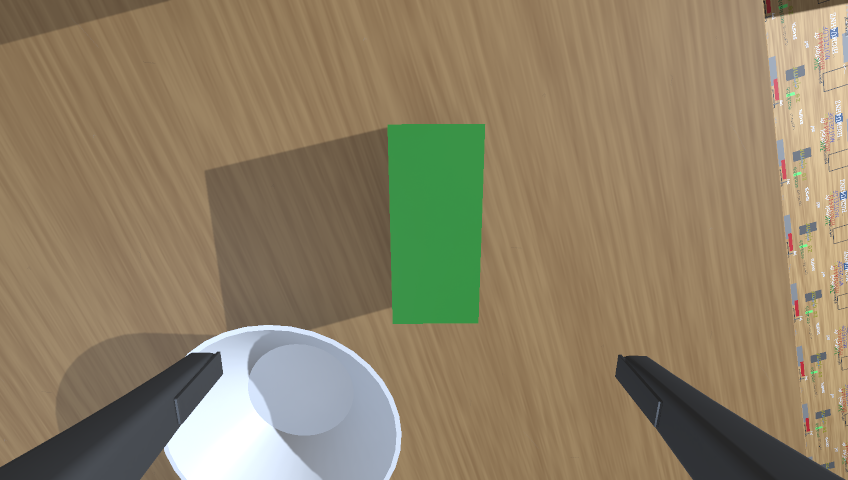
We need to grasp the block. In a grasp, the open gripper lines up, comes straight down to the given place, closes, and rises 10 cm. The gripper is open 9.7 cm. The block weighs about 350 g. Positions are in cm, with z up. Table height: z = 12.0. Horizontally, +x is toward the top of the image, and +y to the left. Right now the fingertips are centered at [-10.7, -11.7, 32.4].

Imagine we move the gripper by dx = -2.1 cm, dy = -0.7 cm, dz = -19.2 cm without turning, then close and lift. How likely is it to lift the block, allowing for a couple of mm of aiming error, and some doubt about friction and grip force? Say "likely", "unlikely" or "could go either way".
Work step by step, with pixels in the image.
Open fingertips: [362, 241] and [498, 242]
Their height above the table: 1.2 cm
Way in: clear.
The fingers overlap it by 5.0 cm from their tips.
Width at the pads: 5.2 cm
Once gripped, the pads press on it head-on.
Weight: about 350 g
Center of mass: [434, 219], 2.1 cm horizontally from the middle of where it's gripped
The pads can hold that.
Answer: likely
